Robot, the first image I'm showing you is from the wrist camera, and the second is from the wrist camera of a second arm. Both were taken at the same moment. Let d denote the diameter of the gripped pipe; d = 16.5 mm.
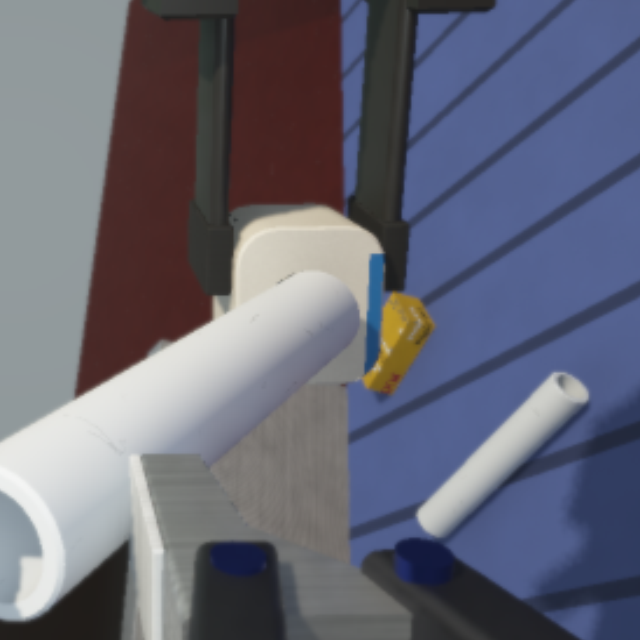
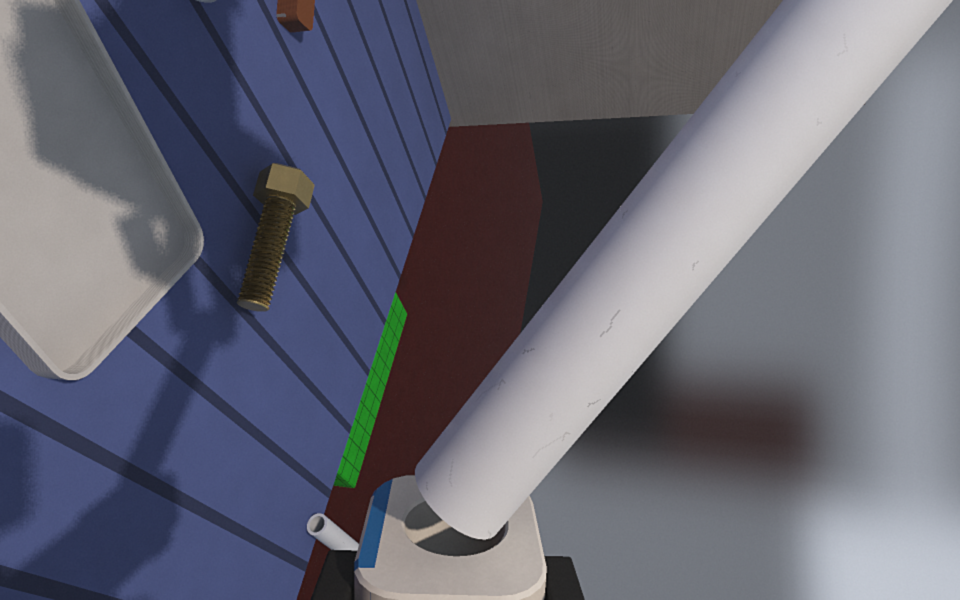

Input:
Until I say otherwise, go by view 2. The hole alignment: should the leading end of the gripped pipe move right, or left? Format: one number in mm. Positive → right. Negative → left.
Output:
0

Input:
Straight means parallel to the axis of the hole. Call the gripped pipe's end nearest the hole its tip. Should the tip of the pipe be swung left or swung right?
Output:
It should be swung right.

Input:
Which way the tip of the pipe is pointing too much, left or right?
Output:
It points too much to the left.

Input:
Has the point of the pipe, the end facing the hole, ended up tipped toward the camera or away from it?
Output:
Away from it

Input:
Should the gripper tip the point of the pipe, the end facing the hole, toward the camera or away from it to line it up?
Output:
Toward the camera

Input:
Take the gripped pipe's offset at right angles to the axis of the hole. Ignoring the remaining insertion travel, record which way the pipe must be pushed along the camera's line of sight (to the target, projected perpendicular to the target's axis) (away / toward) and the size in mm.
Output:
Away, 2 mm
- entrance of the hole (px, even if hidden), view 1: [306, 315]
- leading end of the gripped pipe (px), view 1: [315, 313]
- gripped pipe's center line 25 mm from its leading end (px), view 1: [269, 345]
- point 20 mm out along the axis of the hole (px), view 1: [339, 348]
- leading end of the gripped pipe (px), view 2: [457, 496]
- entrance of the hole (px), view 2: [455, 521]
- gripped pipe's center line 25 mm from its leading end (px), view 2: [553, 379]
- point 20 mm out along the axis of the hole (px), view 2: [460, 409]
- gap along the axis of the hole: 6 mm
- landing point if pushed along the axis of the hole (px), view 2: [456, 529]
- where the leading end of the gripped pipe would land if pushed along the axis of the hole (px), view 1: [306, 304]

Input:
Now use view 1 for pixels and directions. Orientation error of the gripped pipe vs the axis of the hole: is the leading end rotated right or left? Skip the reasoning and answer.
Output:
right

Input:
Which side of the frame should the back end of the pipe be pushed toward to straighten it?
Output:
Right
